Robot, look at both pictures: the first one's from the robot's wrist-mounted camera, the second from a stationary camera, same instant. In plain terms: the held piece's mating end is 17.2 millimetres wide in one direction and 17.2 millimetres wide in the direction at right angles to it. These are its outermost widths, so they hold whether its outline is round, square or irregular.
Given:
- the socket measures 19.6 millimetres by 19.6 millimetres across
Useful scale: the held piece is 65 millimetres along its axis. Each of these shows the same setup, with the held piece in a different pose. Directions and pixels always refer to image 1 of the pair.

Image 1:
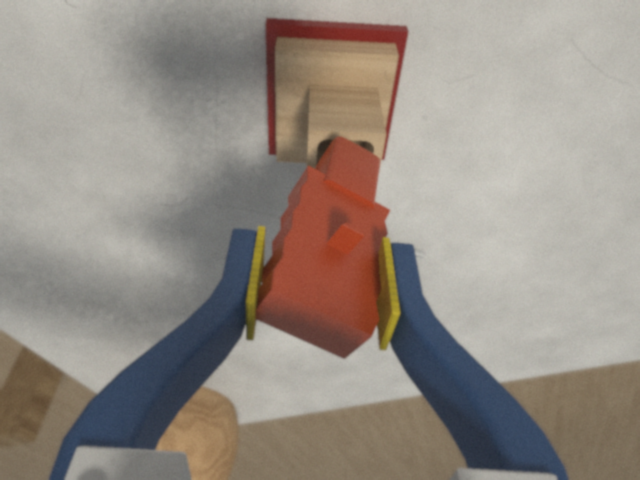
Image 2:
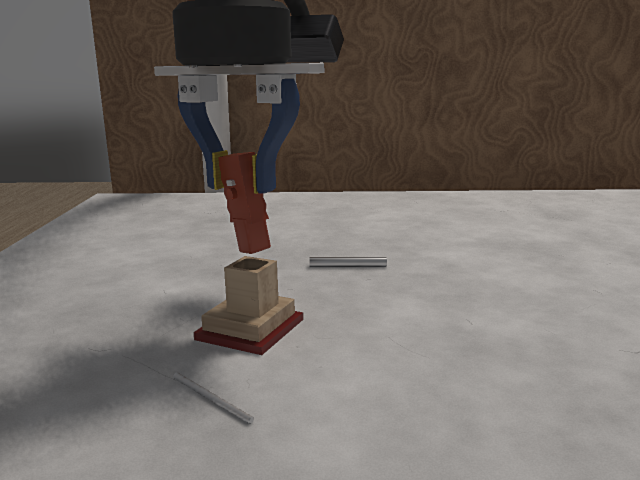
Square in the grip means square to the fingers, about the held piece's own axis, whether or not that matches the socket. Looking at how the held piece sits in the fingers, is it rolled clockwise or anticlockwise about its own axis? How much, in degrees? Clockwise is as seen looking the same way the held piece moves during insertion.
clockwise, 21.4°

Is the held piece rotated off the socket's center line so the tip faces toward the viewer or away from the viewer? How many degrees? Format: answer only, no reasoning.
away, 1.9°

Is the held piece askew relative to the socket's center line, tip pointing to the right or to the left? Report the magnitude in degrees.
right, 9.9°

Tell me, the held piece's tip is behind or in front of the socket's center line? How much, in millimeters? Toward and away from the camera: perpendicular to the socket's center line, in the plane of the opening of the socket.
in front, 6 mm
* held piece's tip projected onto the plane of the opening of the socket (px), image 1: [346, 149]
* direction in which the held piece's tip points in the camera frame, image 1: [0.18, -0.69, 0.71]
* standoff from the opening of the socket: 8 mm

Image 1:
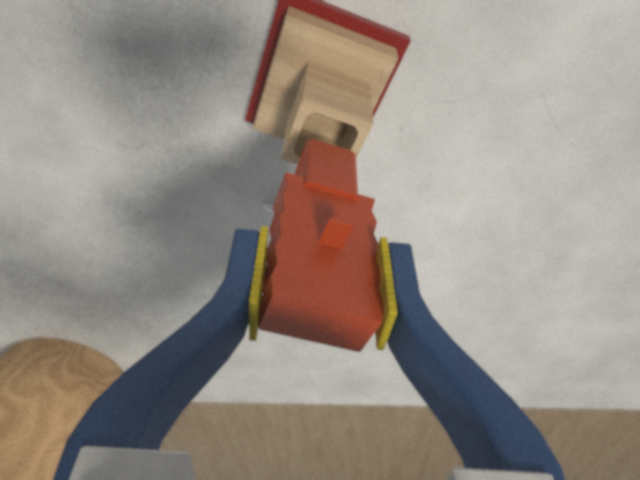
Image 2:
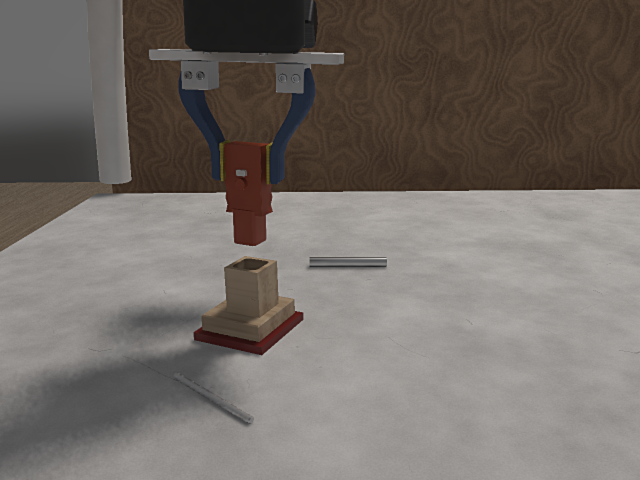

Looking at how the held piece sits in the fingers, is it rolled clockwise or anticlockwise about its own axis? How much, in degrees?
clockwise, 12.9°

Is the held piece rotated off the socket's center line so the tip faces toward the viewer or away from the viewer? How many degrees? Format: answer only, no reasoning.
away, 0.1°

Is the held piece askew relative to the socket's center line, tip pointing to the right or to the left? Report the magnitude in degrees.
left, 1.2°

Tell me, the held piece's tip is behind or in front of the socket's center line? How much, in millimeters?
in front, 1 mm
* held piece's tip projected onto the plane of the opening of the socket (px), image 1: [326, 140]
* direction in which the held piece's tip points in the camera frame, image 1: [0.03, -0.68, 0.73]
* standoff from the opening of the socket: 16 mm

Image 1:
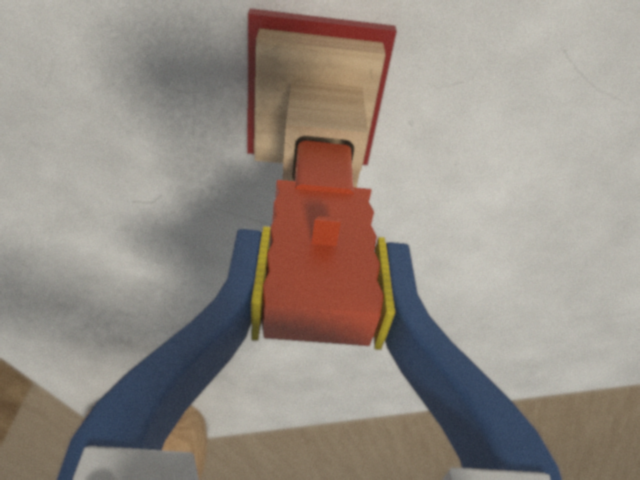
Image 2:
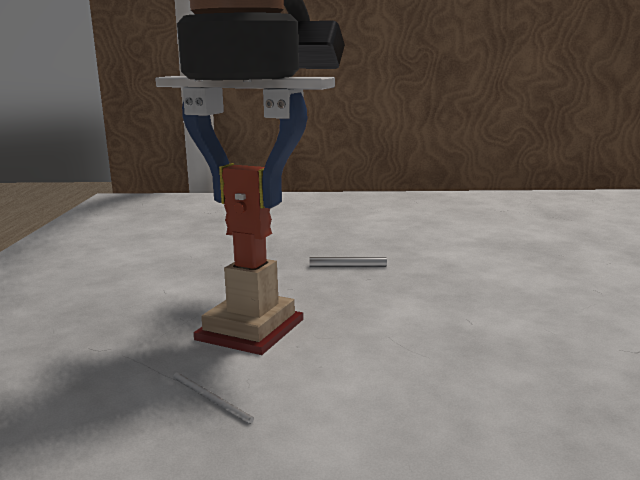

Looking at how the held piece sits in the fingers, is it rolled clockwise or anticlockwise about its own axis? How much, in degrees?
0.0°

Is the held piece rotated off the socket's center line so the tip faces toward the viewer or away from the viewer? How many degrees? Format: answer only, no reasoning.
0.0°

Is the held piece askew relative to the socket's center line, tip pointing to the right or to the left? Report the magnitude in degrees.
0.0°

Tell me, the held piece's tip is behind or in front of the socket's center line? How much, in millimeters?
0 mm
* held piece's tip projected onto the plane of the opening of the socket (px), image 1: [322, 162]
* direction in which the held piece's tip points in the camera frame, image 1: [0.02, -0.69, 0.73]
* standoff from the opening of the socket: 1 mm

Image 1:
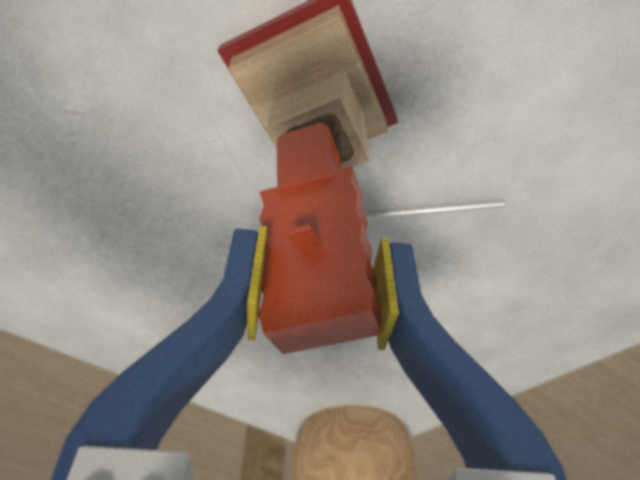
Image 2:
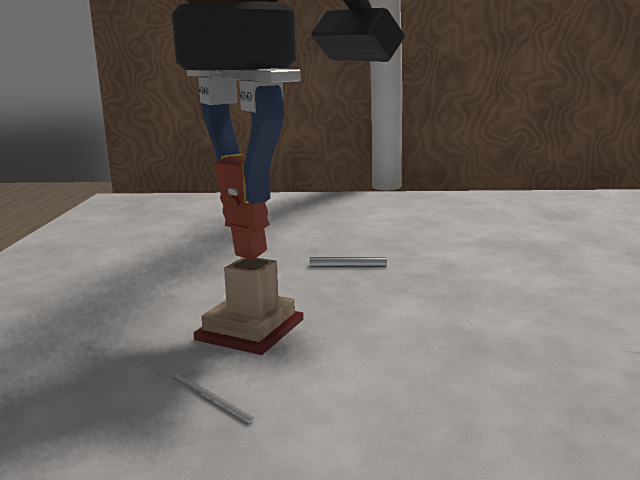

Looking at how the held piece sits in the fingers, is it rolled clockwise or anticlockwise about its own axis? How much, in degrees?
anticlockwise, 23.4°

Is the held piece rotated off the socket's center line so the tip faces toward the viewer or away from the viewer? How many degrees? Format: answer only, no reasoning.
toward, 8.7°

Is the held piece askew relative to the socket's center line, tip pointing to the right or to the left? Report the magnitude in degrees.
left, 5.2°

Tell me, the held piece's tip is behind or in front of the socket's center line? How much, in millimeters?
in front, 3 mm
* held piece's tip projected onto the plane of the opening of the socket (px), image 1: [309, 136]
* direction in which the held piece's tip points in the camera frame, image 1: [-0.07, -0.79, 0.61]
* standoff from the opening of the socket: 7 mm
